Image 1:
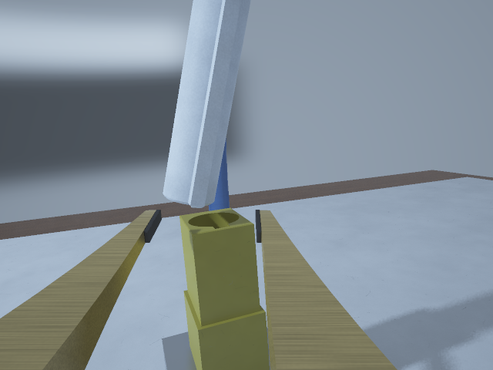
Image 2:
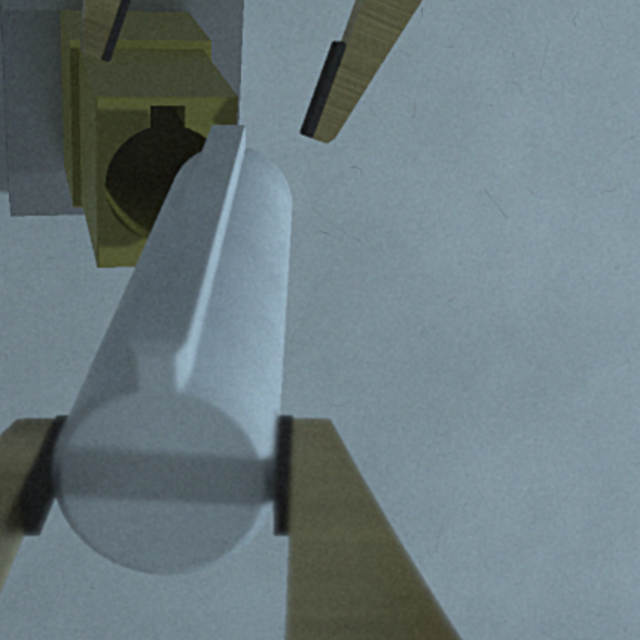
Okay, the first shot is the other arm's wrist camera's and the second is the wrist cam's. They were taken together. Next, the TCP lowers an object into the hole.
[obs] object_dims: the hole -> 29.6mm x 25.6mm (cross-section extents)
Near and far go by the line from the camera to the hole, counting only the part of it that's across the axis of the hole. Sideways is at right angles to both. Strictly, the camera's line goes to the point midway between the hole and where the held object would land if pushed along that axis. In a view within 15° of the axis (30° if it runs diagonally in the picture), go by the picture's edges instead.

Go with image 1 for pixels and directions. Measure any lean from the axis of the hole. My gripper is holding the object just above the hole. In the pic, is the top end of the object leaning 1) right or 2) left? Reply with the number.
1
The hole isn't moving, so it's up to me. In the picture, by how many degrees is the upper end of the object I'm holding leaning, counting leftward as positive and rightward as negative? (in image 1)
-15°
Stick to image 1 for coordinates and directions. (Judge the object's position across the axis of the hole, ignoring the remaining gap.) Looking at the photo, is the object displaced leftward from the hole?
Yes
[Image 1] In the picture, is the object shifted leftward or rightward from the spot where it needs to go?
It's shifted leftward.
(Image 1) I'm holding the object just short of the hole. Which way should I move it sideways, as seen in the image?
Right.
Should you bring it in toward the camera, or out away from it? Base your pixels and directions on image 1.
Out away from it
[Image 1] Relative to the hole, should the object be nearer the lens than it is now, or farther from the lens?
Farther
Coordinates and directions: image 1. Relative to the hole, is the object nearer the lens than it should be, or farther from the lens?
Nearer
